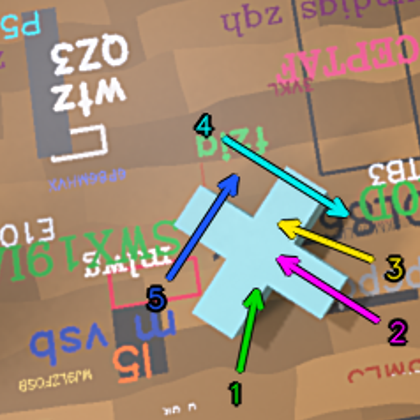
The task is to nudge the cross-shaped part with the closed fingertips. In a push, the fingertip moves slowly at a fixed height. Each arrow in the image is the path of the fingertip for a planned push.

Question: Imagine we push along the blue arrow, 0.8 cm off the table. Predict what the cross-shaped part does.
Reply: It slides, and turns clockwise by about 45° (seen from above).

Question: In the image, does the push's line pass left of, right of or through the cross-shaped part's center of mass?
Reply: Left of it

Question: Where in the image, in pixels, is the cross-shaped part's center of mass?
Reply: (265, 252)

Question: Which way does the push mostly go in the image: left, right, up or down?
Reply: up

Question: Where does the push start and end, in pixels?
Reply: From (169, 277) to (234, 177)
